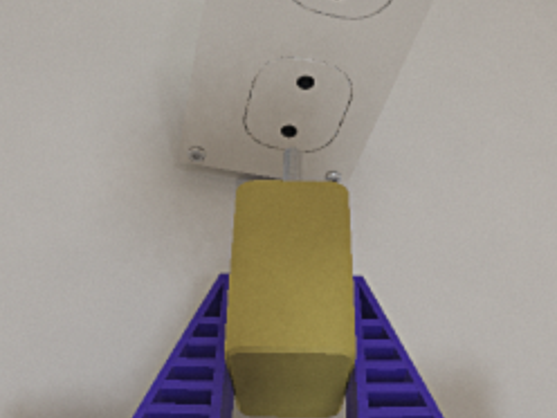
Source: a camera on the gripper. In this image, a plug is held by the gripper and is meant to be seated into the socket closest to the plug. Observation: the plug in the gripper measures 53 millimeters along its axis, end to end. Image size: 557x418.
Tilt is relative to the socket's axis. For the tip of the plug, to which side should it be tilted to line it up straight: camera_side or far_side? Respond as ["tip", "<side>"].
["tip", "far_side"]
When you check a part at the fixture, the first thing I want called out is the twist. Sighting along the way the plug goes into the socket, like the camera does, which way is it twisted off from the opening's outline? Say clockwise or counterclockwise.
counterclockwise
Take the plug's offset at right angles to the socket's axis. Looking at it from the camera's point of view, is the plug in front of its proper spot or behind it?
front
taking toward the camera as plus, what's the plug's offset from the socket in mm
+6.3 mm
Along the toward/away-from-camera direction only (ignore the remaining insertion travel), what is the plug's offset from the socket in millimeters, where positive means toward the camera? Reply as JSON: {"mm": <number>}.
{"mm": 6.3}
